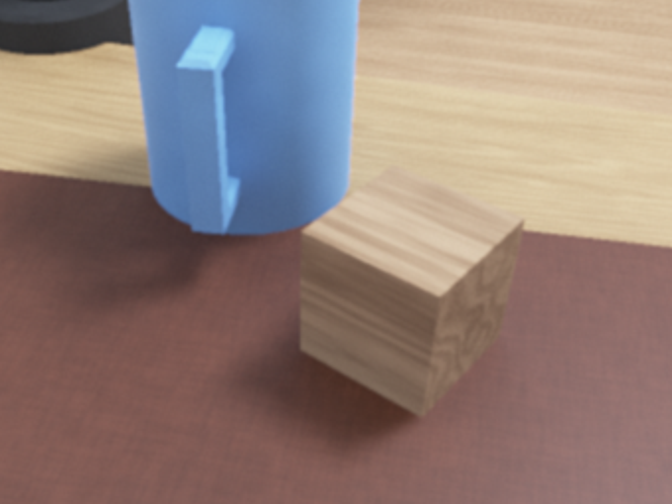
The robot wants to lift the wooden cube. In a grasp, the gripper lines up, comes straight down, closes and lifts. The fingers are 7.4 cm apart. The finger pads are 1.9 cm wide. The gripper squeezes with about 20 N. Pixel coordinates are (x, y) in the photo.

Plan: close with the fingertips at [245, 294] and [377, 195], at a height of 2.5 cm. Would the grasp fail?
Yes.
